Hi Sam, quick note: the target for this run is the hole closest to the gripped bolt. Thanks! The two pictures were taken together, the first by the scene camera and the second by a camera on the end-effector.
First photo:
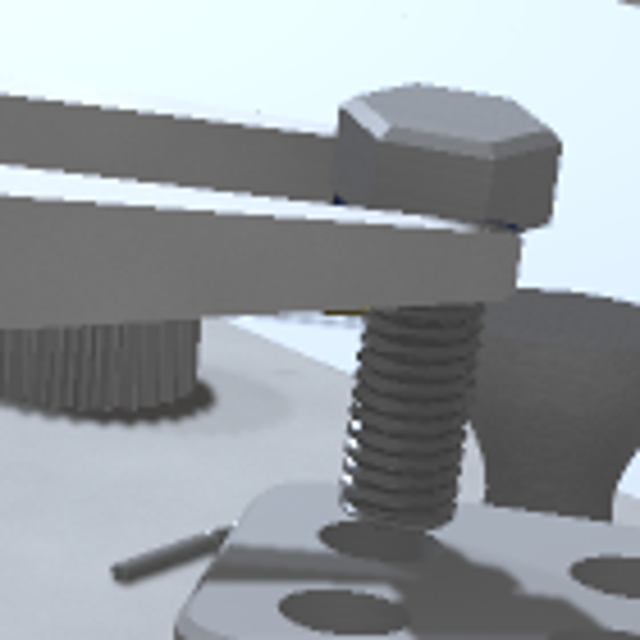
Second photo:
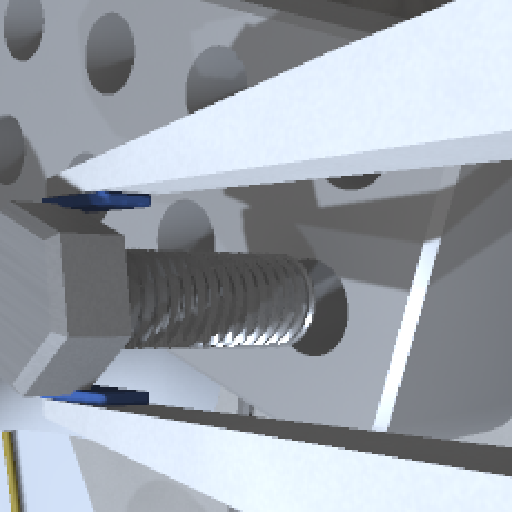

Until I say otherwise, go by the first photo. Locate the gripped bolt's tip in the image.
(396, 509)
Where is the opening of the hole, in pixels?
(380, 540)
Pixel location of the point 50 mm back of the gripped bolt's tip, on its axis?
(447, 147)
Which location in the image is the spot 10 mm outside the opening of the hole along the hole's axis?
(387, 468)
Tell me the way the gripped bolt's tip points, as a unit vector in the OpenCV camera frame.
[-0.12, 0.95, 0.28]
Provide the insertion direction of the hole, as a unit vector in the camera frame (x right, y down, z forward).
[-0.09, 0.97, 0.20]
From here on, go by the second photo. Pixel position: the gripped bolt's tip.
(283, 300)
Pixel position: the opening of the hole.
(310, 307)
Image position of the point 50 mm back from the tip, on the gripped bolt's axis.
(33, 297)
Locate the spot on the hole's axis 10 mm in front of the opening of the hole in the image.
(267, 312)
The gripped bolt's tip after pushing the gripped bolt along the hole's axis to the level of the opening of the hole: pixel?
(304, 298)
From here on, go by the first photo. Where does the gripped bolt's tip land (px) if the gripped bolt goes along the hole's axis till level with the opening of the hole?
(392, 545)
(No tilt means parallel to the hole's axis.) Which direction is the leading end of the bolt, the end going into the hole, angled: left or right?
left
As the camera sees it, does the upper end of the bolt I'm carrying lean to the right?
Yes
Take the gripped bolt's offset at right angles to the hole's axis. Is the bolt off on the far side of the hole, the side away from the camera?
No
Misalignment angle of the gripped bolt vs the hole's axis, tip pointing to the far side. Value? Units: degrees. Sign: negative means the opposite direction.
+4.6
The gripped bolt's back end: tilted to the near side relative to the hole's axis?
Yes
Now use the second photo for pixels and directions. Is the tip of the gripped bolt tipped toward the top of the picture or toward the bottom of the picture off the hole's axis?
Down
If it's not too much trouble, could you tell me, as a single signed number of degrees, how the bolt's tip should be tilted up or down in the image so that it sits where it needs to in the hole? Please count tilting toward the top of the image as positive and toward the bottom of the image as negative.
+5.0°
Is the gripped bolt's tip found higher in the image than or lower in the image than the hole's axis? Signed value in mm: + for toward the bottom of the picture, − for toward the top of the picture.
-2
